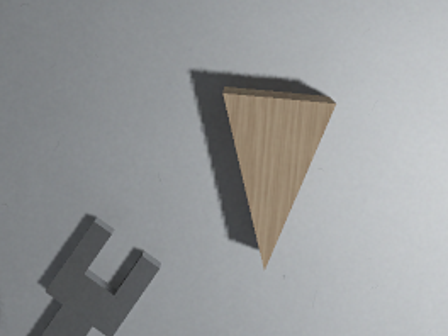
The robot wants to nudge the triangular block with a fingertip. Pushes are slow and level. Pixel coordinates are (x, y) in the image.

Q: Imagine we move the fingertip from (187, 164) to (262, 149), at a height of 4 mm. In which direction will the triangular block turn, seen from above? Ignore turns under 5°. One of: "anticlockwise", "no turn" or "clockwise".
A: no turn
